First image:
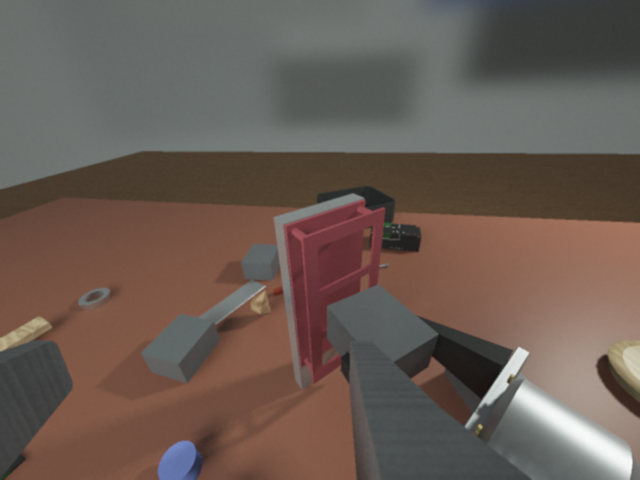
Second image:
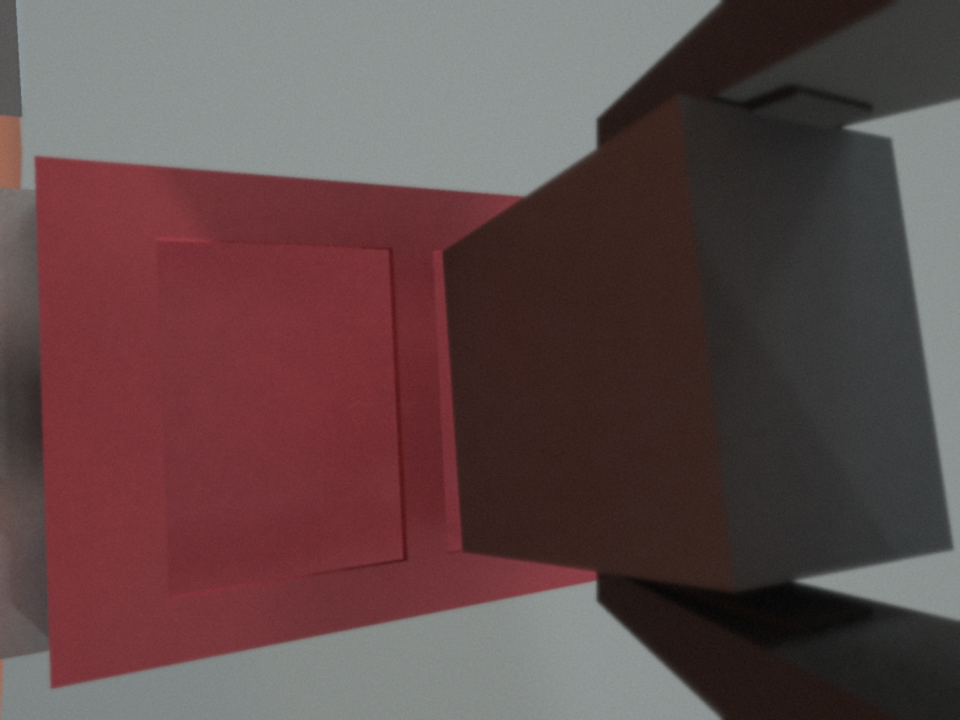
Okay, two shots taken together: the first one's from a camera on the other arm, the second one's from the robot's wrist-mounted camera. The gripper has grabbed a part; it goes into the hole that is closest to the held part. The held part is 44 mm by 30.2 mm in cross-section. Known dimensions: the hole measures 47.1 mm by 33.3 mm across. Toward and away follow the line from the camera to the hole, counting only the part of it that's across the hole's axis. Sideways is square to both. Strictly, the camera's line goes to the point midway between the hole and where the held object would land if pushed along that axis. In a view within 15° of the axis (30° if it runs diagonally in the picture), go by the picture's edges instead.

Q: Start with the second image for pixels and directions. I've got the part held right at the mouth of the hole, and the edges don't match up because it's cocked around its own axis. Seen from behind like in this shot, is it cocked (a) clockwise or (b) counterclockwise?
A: a
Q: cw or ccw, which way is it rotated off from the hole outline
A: cw
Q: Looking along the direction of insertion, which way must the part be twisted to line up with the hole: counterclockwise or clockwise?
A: counterclockwise
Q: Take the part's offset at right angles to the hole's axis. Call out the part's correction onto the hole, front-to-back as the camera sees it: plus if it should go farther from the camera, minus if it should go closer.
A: +2.8 mm
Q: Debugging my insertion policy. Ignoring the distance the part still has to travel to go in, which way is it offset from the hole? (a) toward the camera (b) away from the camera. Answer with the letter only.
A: a
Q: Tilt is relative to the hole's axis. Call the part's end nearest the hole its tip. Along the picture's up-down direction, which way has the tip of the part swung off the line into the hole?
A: Downward
